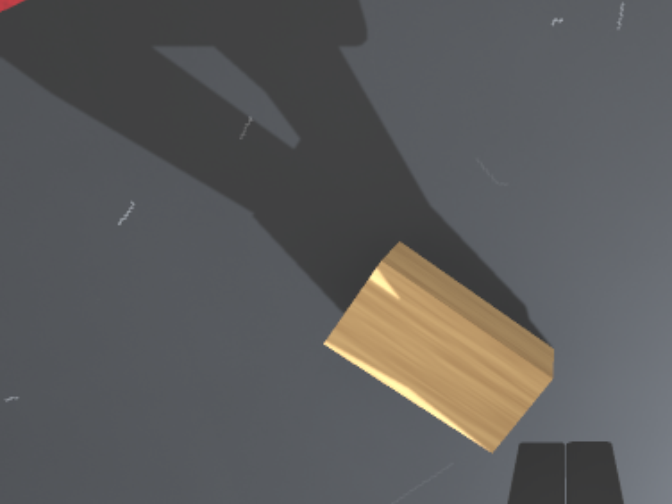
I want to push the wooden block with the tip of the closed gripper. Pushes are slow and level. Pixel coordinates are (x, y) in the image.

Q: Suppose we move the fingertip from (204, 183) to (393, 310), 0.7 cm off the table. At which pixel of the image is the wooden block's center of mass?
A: (445, 346)

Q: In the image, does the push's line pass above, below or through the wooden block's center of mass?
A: Through it

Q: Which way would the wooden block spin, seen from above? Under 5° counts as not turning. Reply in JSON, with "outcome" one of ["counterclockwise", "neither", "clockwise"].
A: {"outcome": "neither"}
